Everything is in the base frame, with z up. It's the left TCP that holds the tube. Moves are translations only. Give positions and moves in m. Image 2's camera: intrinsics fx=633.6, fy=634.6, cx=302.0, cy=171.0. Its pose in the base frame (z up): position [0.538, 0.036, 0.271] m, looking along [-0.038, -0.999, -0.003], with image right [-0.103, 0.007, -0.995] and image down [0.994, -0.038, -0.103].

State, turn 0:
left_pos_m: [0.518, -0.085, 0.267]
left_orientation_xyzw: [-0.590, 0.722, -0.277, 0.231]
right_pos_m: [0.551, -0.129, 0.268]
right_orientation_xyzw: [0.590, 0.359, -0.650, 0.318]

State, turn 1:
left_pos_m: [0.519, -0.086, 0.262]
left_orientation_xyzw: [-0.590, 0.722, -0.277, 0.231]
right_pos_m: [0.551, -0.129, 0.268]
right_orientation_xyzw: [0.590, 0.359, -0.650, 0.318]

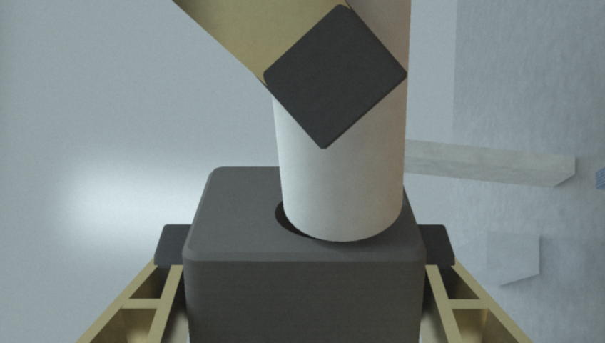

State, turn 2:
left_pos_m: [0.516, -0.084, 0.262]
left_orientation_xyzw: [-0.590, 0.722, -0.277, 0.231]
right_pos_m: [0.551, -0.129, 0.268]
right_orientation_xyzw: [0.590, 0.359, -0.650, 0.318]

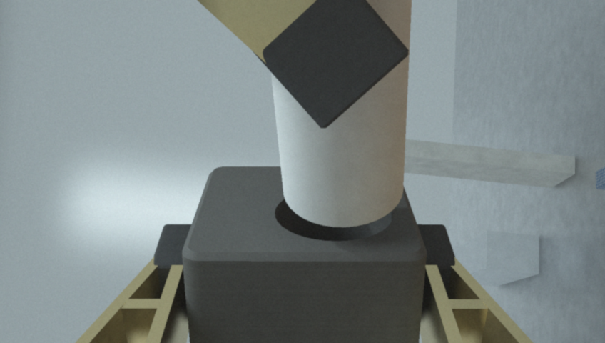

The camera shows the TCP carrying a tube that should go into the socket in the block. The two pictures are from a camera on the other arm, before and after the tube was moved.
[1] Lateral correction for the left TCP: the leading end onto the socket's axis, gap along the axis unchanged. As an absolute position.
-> [0.514, -0.088, 0.264]
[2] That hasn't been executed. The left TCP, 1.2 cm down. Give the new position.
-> [0.516, -0.084, 0.250]
